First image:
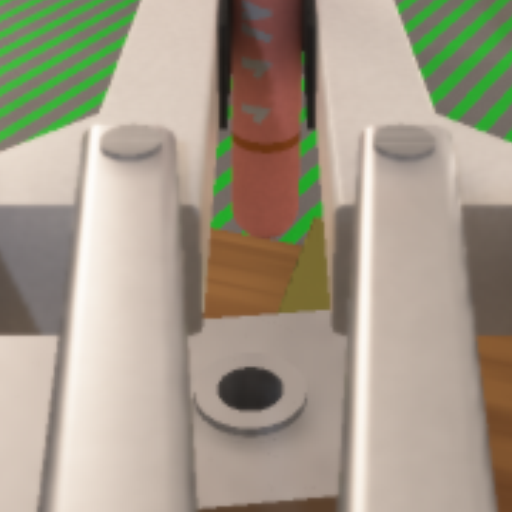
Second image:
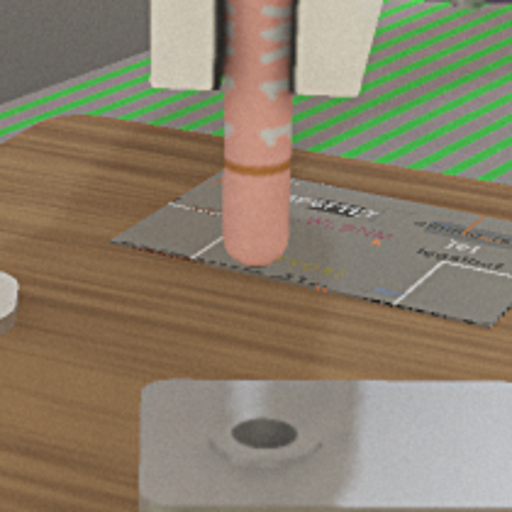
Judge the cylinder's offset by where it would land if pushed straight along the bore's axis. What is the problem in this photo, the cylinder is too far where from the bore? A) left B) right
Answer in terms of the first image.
B

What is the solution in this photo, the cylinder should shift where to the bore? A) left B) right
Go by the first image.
A
